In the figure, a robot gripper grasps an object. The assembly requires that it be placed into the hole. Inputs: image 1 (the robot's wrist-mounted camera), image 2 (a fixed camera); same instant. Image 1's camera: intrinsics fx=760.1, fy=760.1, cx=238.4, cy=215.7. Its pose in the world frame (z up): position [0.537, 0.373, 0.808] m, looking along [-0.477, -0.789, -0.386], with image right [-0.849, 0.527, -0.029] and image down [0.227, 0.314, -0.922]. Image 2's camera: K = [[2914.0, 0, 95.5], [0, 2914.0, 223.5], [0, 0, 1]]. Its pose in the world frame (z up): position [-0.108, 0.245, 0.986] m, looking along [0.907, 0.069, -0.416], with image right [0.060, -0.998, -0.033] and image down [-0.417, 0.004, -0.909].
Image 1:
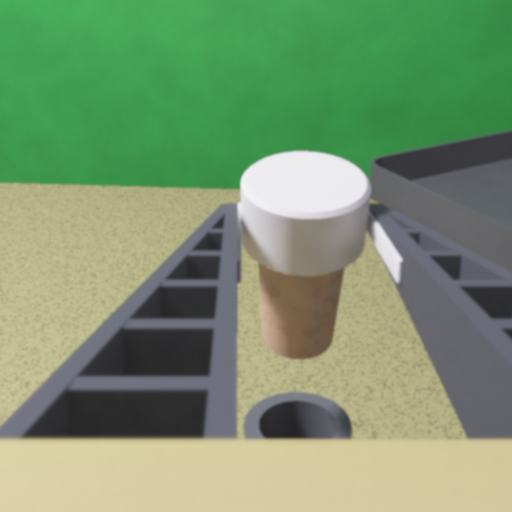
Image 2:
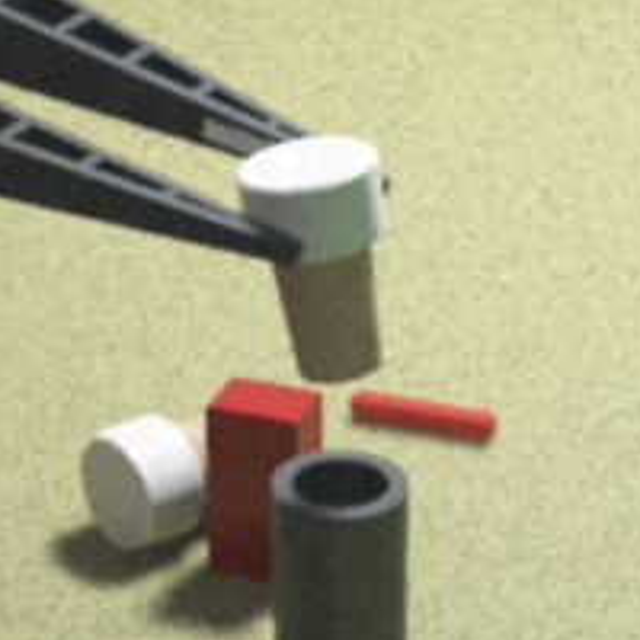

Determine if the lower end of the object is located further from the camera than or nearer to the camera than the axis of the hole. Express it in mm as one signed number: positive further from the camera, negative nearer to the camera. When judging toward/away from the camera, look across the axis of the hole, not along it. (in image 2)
0.0
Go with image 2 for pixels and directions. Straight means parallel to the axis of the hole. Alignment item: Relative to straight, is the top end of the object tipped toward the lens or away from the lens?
The top end is tipped 4° away from the lens.
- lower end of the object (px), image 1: [297, 335]
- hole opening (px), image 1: [297, 424]
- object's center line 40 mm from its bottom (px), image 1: [304, 203]
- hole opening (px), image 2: [340, 483]
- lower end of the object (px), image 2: [340, 366]
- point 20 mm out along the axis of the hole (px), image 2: [340, 400]
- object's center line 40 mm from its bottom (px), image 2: [309, 189]
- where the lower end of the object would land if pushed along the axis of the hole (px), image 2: [340, 483]
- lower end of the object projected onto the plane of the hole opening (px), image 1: [297, 424]
